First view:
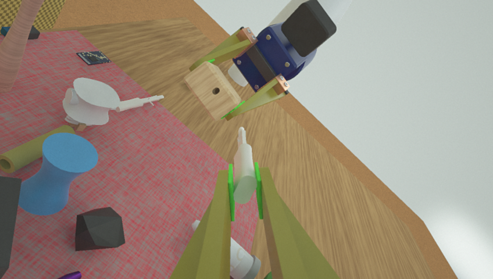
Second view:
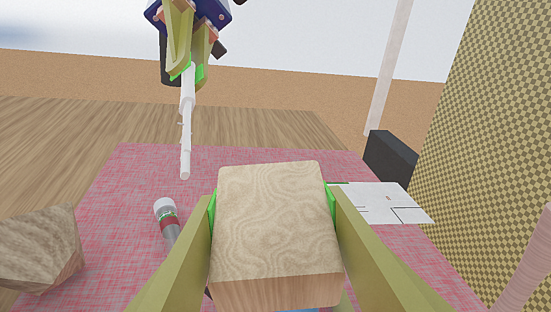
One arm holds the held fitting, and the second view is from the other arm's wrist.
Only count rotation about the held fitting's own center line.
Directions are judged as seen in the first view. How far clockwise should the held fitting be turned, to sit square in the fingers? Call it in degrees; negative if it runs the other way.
-29
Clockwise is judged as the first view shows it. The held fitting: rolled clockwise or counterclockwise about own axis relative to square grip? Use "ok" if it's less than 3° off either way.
Clockwise
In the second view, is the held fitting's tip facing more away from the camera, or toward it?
Toward
